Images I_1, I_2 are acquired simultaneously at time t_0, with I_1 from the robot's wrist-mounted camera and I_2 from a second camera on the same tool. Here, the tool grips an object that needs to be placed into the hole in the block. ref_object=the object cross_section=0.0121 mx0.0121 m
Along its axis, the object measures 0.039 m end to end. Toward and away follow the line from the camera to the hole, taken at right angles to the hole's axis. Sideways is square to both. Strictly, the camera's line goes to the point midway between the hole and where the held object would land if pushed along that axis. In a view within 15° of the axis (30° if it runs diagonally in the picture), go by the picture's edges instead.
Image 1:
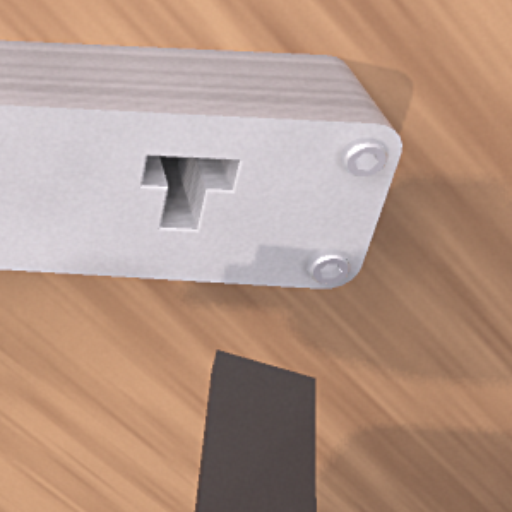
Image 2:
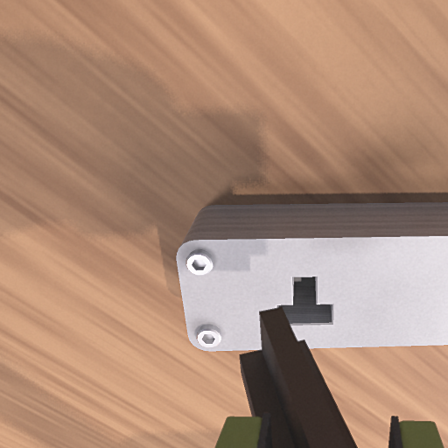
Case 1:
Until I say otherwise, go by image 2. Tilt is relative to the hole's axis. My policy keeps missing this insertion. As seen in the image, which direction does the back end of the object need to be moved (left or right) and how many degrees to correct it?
Left, 17 degrees
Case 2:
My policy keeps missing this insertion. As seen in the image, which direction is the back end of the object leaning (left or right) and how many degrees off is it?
Right, 17 degrees
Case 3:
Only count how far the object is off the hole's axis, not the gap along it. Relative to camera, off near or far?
Near
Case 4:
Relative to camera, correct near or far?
Far
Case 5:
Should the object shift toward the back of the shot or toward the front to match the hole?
Toward the back
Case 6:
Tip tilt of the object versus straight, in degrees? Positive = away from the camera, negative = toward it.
+3°
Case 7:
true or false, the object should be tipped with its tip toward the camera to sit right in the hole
true
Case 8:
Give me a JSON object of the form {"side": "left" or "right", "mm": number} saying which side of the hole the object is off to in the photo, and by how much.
{"side": "left", "mm": 6}
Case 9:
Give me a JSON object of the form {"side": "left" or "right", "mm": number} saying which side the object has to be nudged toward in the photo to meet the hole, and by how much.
{"side": "right", "mm": 6}
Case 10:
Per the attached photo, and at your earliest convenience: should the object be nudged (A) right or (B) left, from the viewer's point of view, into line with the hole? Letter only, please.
A
